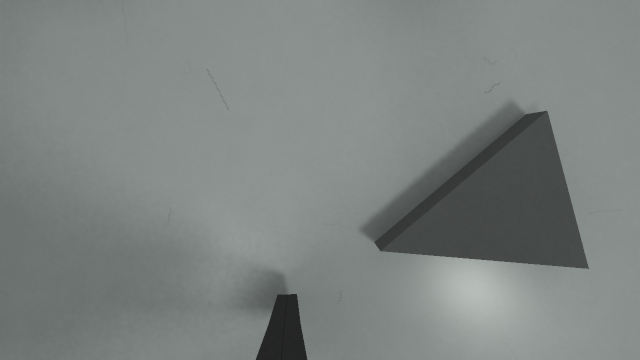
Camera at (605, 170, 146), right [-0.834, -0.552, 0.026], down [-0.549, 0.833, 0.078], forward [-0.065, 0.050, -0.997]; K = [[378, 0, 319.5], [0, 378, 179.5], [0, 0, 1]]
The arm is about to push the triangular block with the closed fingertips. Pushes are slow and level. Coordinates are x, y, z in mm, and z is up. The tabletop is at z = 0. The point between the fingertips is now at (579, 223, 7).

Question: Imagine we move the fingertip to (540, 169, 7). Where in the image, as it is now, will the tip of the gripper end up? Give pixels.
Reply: (453, 242)

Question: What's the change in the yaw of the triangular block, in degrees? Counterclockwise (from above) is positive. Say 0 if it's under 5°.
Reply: -14

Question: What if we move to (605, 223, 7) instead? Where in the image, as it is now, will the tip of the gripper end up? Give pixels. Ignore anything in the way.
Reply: (230, 269)
